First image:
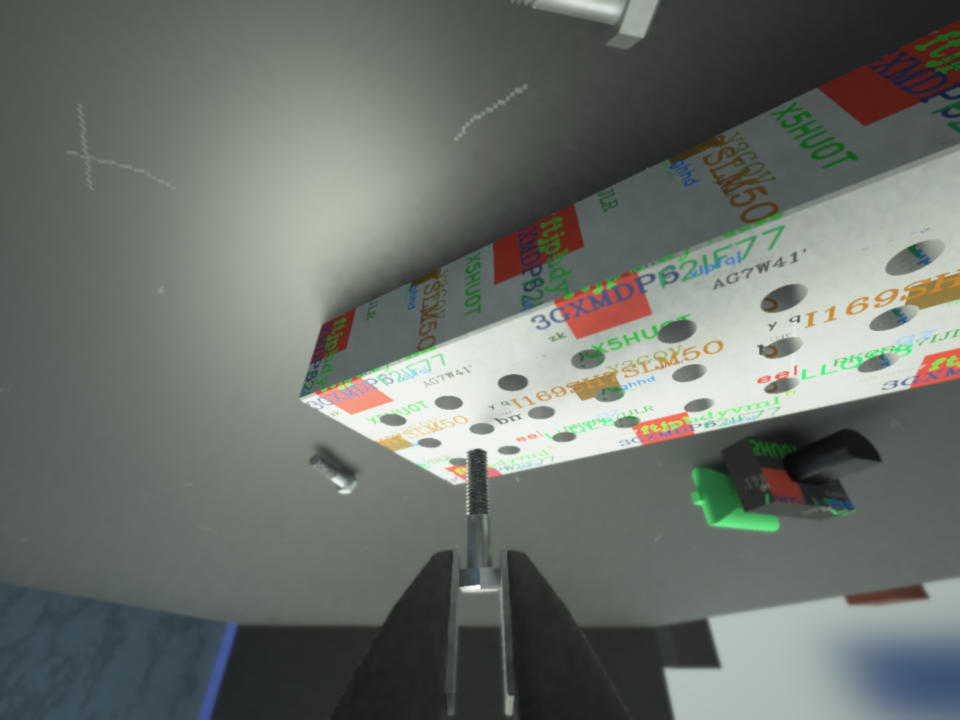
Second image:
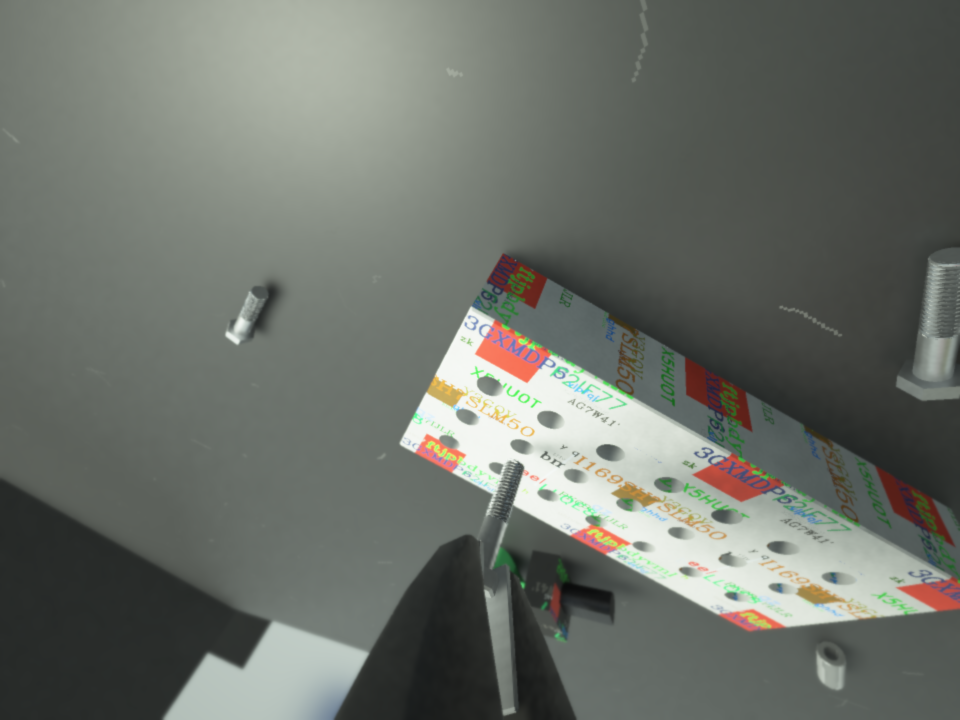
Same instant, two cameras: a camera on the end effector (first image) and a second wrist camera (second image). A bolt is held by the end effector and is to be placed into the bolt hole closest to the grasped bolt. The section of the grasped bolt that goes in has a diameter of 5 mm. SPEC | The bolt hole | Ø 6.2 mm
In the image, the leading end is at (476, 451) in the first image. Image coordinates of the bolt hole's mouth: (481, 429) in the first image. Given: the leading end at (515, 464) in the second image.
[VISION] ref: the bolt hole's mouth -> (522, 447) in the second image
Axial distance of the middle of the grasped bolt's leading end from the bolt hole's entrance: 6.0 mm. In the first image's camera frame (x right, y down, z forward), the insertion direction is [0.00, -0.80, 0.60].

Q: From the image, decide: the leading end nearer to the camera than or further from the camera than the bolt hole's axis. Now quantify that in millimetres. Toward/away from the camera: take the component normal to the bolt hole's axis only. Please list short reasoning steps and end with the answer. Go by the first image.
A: The first image: leading end at (476, 451), bolt hole at (481, 429)
The second image: leading end at (515, 464), bolt hole at (522, 447)
Let g be the gap along the axis, d the offset away from the first image's camera, and s the offset to the right in the first image
s ≈ -1.2 mm
In the first image it looks 5.1 mm out along the axis: 0.89 g + 0.45 d = 5.1
In the second image it looks -0.3 mm across the axis (right is positive): -0.74 d + 0.68 s = -0.3
Solving: g = 6.1 mm, d = -0.7 mm
So: Nearer, 0.7 mm
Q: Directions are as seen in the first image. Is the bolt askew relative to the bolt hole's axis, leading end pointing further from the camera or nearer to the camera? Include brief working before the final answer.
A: If it were straight, the bolt would be seen about 66° from end-on
It's seen about 69° from end-on
Its back end leans 69 - 66 = 3° further from the camera, so its leading end points nearer to the camera
So: Nearer
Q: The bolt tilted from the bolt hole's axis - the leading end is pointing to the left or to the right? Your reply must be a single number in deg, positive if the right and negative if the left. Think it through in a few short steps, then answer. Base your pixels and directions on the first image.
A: Leading end at (476, 451)
20 mm back along its center line: (479, 548)
If it were straight, that would be at (476, 547)
The difference has a component of 2.8 px to the right
At about 5.07 px/mm, that's 2.8 / 5.07 = 0.6 mm
Its back end leans asin(0.6 / 20) = 2° that way, so its leading end points to the left
So: -2
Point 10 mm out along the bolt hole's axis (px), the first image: (482, 470)
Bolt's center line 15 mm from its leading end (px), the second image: (494, 526)
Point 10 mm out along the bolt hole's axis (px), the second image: (511, 482)
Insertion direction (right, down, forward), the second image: [0.32, -0.66, 0.68]
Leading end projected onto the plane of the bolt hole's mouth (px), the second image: (521, 443)
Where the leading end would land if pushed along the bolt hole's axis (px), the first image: (476, 427)
